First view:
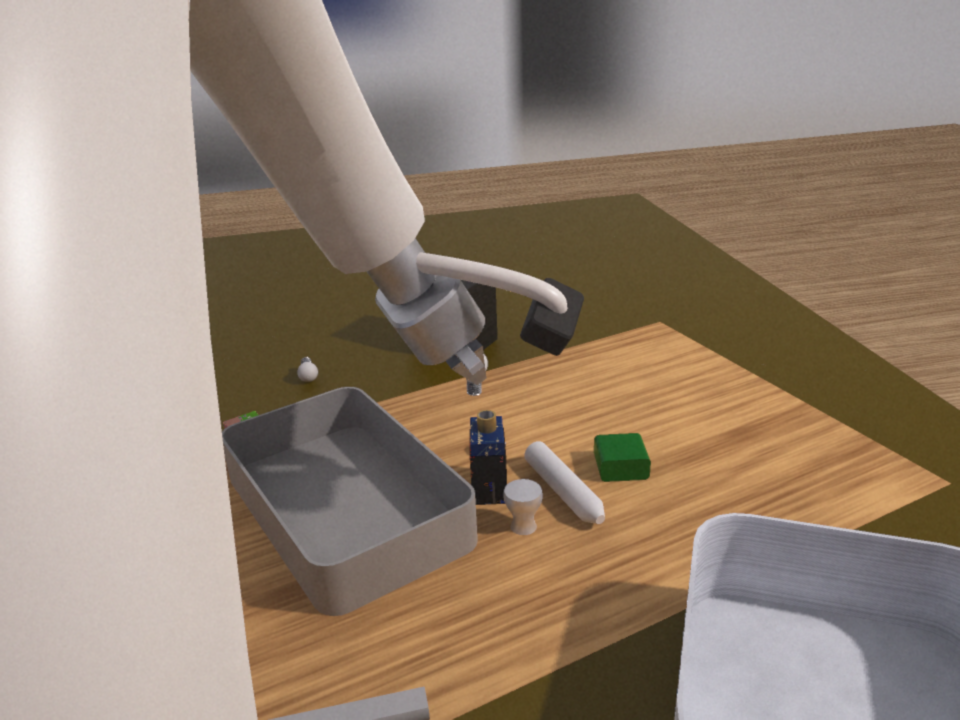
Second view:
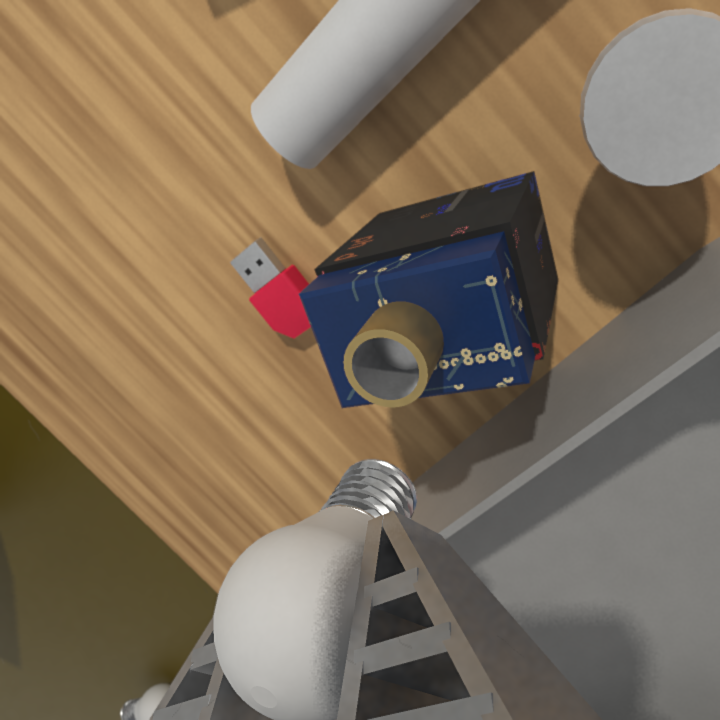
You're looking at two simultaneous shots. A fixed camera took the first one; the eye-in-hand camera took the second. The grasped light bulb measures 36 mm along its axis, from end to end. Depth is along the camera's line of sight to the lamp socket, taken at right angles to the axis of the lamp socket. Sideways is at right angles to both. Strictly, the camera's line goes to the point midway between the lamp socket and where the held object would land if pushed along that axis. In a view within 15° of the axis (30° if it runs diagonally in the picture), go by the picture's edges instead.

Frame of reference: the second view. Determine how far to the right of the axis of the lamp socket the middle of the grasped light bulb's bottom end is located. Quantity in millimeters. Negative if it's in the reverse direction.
8.9
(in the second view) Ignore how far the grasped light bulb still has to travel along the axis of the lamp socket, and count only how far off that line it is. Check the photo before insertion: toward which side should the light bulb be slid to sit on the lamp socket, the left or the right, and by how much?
The left, 8.9 mm
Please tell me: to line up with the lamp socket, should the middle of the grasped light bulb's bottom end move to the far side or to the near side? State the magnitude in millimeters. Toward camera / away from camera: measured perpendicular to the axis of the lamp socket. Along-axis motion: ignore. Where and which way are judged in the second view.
4.0 mm to the near side
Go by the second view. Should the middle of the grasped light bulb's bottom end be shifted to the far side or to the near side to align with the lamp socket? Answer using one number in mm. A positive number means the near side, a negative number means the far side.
4.0
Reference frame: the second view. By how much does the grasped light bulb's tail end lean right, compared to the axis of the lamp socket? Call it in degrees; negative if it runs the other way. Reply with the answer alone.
-2.6
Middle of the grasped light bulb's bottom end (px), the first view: (474, 392)
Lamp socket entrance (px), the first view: (486, 414)
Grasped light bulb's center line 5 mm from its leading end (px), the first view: (474, 387)
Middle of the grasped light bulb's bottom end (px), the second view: (380, 490)
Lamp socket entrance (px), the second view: (384, 369)
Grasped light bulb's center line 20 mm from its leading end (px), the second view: (327, 585)
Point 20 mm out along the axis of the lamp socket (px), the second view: (346, 429)
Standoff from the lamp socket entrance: 23.6 mm
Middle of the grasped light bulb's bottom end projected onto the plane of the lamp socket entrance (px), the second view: (419, 409)
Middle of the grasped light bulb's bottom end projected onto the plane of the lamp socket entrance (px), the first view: (475, 417)
